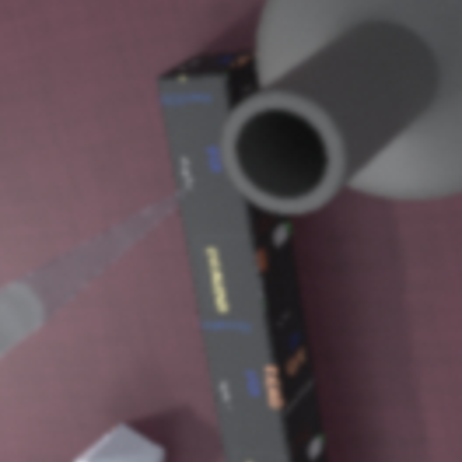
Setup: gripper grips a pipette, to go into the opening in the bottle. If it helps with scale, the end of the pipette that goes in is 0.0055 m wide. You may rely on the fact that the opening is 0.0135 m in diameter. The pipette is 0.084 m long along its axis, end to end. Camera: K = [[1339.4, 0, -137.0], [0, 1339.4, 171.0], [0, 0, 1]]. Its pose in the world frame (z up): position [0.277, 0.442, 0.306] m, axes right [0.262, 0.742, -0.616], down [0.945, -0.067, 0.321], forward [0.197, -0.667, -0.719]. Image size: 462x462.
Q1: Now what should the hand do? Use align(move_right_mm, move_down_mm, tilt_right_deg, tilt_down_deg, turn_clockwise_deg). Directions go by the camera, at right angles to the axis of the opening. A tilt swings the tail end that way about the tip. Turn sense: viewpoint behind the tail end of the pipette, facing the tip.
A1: align(4.3, 0.7, -1, 2, 0)

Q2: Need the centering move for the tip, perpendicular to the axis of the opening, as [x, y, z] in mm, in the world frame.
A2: [2.1, 3.8, 0.0]

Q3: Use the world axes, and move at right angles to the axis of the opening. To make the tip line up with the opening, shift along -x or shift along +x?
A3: +x

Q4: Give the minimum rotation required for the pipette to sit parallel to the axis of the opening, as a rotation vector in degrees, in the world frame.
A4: [1, 2, 0]

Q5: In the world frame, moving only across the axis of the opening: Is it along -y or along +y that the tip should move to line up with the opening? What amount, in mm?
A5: 3.8 mm +y
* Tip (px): (185, 192)
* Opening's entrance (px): (280, 154)
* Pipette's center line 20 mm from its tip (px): (113, 243)
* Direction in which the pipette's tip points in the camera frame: [0.61, -0.29, 0.74]
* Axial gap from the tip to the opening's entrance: 21.3 mm
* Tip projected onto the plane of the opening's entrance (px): (252, 142)
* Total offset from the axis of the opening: 4.3 mm
